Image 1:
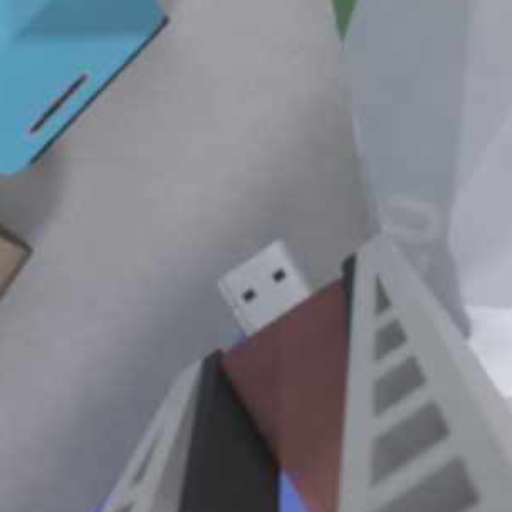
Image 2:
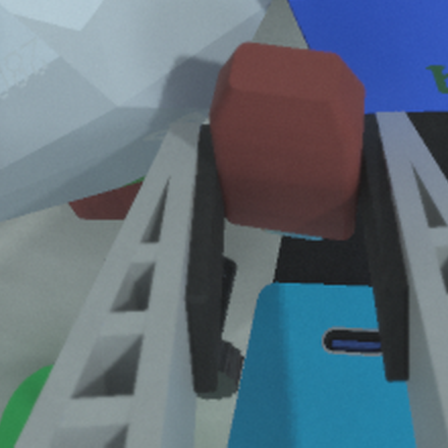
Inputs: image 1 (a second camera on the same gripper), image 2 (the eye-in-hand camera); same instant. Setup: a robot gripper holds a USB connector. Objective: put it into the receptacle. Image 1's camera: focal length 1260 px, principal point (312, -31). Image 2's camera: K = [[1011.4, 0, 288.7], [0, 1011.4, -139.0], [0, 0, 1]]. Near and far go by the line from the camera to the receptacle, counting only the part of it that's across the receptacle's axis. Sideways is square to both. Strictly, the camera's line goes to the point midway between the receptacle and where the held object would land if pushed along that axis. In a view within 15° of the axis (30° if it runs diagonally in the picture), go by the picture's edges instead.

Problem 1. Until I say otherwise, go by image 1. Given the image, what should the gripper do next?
Tilt the USB connector's tail end 15° toward the top of the picture and 5° further from the camera, pivoting on its leading end. Move the USB connector 2.2 mm toward the bottom of the picture and 1.4 mm nearer to the camera. Then slide it straight in.
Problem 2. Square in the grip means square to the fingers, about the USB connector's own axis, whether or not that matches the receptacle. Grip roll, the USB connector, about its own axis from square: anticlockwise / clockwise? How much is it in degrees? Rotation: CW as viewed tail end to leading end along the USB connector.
12° clockwise
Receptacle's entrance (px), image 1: (58, 103)
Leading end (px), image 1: (249, 259)
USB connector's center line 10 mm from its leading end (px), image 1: (300, 343)
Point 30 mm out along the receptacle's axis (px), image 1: (261, 300)
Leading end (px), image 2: (293, 227)
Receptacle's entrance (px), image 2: (355, 341)
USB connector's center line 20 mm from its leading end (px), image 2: (289, 148)
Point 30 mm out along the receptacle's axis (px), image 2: (300, 222)
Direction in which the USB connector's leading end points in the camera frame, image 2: [0.02, 0.69, 0.73]
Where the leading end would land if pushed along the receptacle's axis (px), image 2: (341, 329)
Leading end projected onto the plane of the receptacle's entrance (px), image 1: (75, 91)
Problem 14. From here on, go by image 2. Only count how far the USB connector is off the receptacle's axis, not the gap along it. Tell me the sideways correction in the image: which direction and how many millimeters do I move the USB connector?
Right, 0.9 mm
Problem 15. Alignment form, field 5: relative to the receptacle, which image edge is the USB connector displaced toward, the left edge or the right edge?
Left edge
